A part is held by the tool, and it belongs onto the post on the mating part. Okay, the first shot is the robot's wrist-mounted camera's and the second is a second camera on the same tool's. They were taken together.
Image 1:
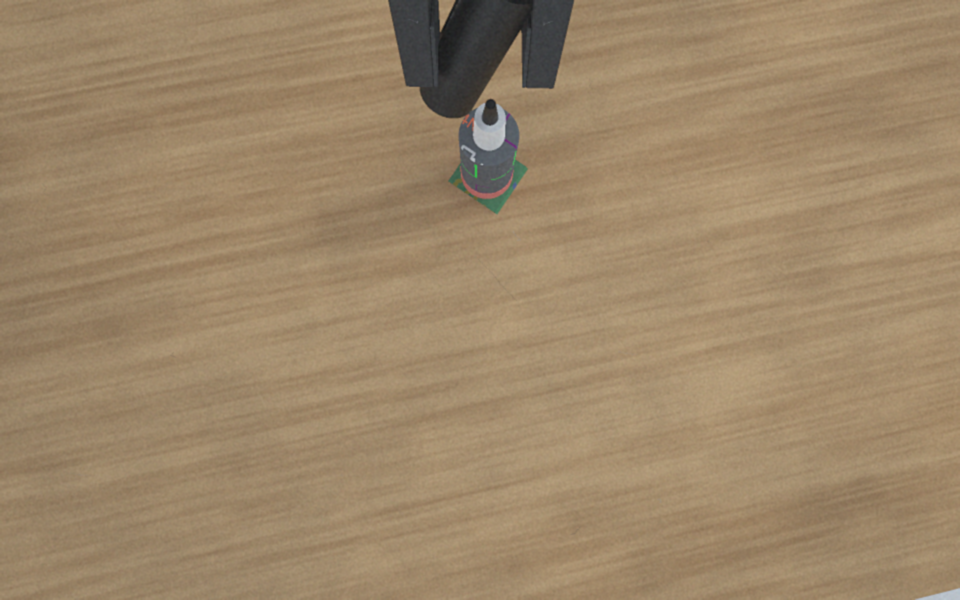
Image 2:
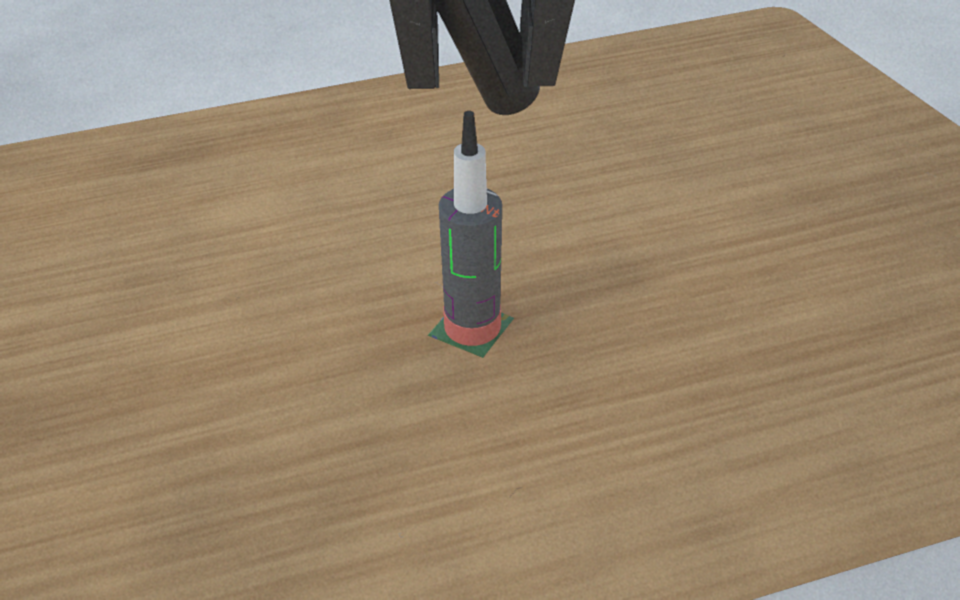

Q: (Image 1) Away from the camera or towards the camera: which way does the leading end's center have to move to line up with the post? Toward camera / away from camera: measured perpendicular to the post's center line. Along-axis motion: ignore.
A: towards
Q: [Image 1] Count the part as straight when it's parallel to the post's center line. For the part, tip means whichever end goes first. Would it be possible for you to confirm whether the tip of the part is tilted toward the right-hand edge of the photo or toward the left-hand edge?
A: It is tilted toward the left-hand edge.
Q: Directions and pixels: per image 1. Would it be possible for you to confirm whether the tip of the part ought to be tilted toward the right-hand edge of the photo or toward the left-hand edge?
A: It ought to be tilted toward the right-hand edge.
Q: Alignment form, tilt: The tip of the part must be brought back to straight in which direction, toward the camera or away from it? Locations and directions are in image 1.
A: The tip must be brought back 17° away from the camera.
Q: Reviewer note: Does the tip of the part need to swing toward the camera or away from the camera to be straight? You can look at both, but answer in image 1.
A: The tip needs to swing 17° away from the camera.
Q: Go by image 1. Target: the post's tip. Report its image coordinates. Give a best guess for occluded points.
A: [490, 103]
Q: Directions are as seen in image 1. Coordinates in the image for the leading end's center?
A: [447, 93]
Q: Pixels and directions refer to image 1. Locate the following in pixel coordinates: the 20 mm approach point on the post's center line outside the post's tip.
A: [492, 73]
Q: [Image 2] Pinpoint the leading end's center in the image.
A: [512, 92]
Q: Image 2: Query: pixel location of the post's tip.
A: [468, 113]
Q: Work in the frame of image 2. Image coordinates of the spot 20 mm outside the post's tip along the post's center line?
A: [467, 30]
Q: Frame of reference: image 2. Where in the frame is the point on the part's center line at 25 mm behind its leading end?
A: [474, 10]
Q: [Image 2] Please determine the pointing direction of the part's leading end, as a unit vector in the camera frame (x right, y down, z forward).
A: [0.33, 0.42, 0.84]
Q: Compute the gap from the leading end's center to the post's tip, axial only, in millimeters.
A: 5.4 mm
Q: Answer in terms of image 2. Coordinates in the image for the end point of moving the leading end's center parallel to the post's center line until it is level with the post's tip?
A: [511, 113]
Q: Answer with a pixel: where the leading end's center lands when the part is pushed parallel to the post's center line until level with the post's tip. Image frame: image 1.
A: [448, 101]
